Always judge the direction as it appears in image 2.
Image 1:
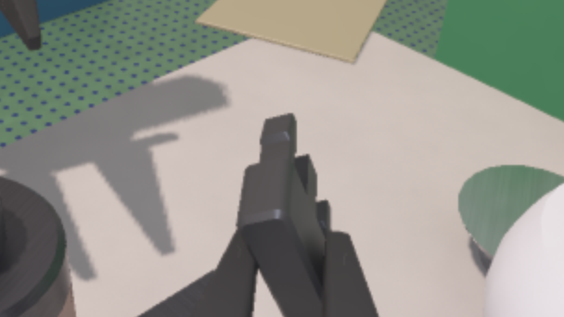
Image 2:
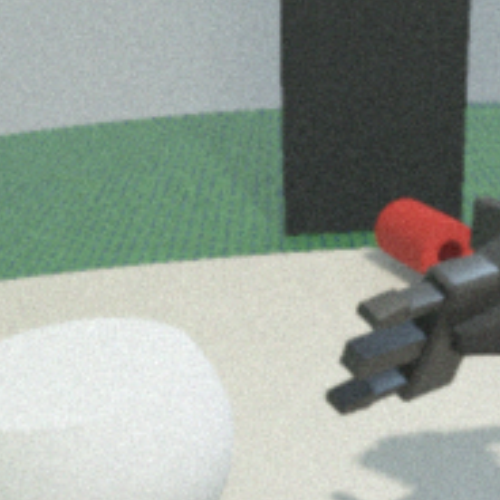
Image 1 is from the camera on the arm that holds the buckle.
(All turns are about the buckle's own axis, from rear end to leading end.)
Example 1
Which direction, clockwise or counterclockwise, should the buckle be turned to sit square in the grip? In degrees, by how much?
counterclockwise, 21°
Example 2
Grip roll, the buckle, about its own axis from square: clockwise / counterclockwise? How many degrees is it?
clockwise, 21°
